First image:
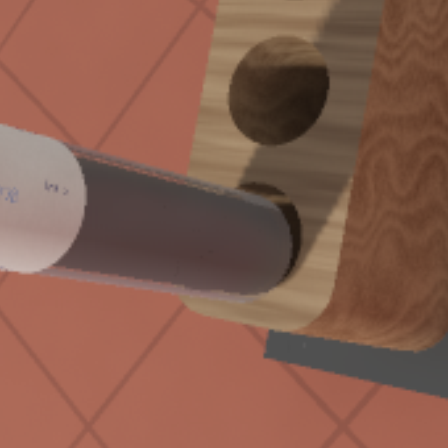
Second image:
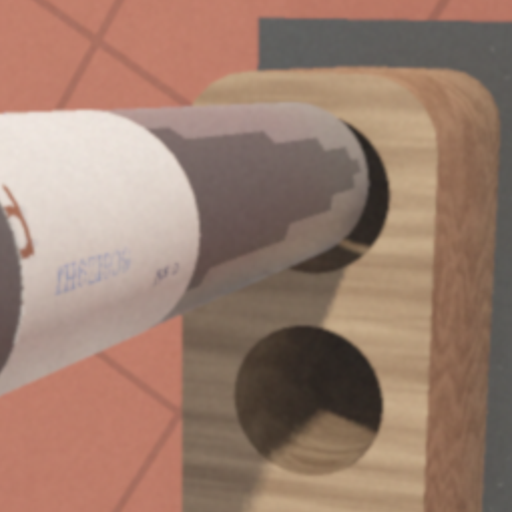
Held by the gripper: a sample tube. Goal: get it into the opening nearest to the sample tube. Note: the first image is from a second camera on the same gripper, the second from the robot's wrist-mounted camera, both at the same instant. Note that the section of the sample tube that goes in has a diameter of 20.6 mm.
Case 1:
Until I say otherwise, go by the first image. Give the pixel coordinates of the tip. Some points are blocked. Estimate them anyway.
[245, 248]

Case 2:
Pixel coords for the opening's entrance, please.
[250, 238]

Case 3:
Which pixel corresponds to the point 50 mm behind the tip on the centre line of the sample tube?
[84, 214]

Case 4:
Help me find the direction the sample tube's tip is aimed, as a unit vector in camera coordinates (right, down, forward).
[0.63, 0.15, 0.76]

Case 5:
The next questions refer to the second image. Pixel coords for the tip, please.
[295, 180]

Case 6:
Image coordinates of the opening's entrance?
[311, 194]

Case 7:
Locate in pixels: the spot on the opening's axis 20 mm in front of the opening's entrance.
[266, 210]

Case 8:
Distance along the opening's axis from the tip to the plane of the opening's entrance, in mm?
3 mm

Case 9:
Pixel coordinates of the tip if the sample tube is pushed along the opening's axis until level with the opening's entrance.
[302, 177]

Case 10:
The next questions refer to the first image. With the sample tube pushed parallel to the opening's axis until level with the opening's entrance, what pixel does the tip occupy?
[254, 250]

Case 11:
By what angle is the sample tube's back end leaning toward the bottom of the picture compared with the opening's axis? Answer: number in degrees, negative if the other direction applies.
+1

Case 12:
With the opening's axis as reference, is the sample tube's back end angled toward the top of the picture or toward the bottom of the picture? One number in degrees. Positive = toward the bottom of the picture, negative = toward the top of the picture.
+1

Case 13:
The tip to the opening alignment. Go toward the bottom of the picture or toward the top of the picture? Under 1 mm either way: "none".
Up

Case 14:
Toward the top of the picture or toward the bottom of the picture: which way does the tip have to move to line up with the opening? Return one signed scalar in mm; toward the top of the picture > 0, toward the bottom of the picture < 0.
+2

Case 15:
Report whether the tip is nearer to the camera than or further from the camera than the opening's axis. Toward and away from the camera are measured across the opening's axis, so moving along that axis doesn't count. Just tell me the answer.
Nearer

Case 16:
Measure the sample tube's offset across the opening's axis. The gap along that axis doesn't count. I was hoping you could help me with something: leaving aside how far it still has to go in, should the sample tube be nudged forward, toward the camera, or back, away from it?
back

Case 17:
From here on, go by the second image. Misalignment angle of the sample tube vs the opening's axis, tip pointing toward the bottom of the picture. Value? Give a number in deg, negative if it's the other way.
+1
